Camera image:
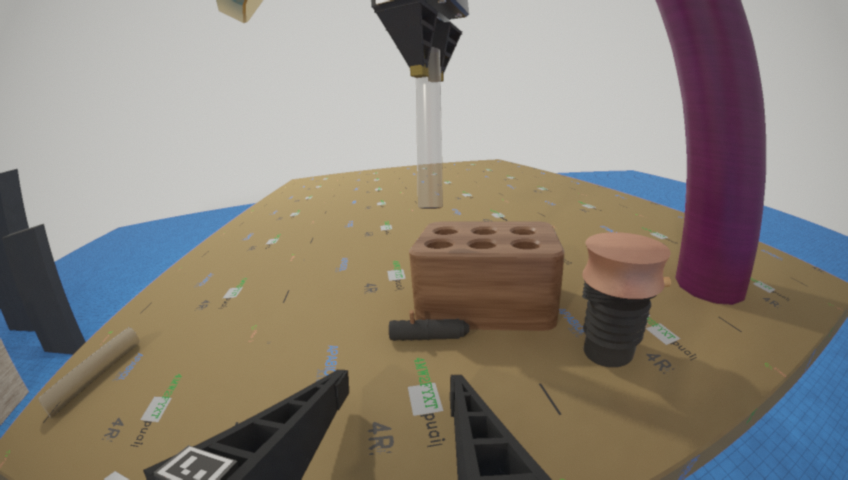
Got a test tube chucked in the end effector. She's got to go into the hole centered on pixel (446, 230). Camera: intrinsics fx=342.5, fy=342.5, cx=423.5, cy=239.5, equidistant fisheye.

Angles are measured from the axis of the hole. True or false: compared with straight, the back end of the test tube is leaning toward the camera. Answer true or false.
false
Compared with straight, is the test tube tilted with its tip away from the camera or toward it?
It's tilted with its tip toward the camera.
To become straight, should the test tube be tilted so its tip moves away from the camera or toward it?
It should be tilted so its tip moves away from the camera.
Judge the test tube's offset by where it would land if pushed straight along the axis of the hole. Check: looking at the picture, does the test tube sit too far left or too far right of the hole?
Too far left
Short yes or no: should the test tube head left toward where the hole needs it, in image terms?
No
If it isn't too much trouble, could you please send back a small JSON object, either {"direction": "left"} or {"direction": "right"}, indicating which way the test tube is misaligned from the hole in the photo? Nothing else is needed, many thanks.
{"direction": "left"}
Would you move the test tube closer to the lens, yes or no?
No
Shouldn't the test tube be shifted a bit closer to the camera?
No
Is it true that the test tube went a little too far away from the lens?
No
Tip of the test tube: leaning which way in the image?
Left
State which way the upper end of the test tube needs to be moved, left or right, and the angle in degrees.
Left, 3 degrees
